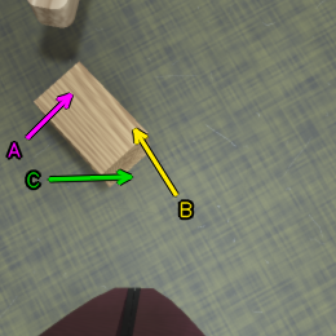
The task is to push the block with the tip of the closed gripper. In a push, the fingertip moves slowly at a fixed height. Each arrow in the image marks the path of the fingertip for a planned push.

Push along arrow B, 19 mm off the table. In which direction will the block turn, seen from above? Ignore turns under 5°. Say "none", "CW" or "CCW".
CCW
